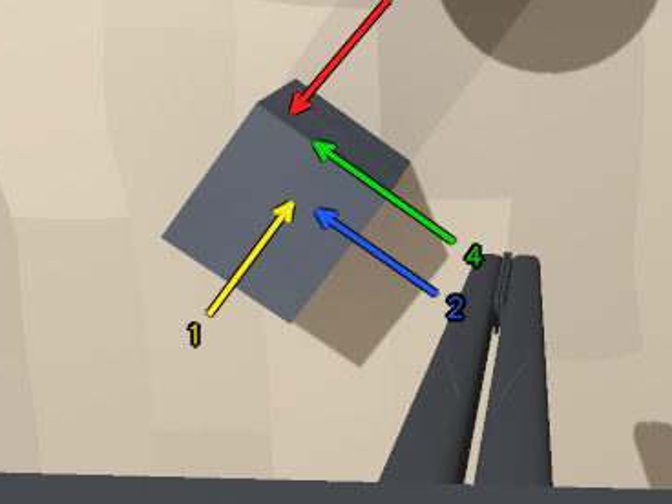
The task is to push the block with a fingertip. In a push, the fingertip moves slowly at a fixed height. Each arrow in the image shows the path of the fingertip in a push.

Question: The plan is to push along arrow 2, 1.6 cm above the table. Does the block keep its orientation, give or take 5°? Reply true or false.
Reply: true
